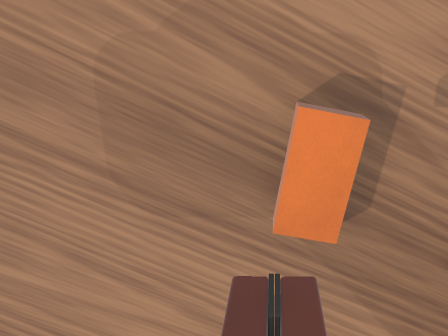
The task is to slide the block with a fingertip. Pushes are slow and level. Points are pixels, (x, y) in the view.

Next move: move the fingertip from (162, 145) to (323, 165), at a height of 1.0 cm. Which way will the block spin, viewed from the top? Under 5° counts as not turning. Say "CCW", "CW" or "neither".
CW
